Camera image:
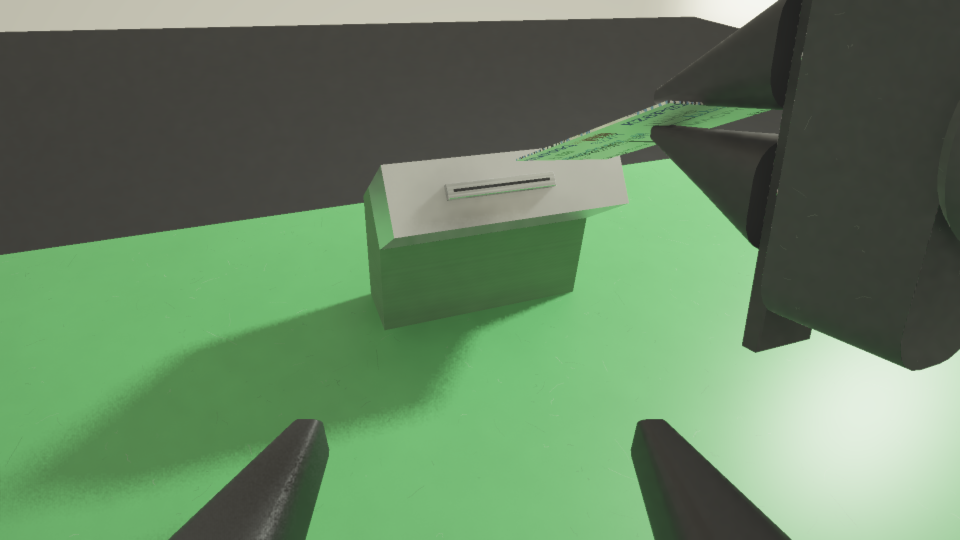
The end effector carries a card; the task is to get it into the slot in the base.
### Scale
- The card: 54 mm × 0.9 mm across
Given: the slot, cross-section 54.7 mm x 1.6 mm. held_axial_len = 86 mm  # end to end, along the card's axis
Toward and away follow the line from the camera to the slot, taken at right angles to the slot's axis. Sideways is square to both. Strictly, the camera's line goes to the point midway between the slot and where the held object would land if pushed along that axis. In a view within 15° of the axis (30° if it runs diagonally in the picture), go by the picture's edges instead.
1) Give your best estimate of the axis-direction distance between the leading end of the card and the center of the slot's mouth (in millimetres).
34
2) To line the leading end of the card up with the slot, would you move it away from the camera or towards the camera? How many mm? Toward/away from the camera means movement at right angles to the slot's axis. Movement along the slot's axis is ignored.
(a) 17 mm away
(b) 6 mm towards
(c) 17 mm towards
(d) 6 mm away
c
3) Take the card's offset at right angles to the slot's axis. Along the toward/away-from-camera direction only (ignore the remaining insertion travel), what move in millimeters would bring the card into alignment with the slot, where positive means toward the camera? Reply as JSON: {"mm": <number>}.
{"mm": 17}
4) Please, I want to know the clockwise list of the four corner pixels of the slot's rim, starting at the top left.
(454, 188), (548, 177), (549, 180), (455, 192)
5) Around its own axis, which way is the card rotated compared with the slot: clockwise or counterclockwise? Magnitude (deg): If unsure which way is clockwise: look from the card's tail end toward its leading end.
3 degrees clockwise
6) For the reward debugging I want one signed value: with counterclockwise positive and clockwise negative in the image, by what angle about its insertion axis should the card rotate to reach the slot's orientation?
3°
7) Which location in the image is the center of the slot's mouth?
(503, 184)
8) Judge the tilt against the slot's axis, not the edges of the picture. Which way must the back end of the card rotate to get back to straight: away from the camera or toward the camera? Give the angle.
Toward the camera, 7°
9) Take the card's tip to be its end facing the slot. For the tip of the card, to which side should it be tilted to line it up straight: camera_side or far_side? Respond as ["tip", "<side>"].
["tip", "far_side"]
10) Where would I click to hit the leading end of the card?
(563, 159)
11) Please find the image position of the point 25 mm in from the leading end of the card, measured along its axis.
(599, 147)
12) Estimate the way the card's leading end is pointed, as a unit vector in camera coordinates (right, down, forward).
[-0.48, 0.03, 0.87]
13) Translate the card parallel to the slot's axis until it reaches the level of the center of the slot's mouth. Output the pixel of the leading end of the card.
(533, 177)
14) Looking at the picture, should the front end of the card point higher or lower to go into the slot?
lower
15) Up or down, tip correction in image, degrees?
Down 8°
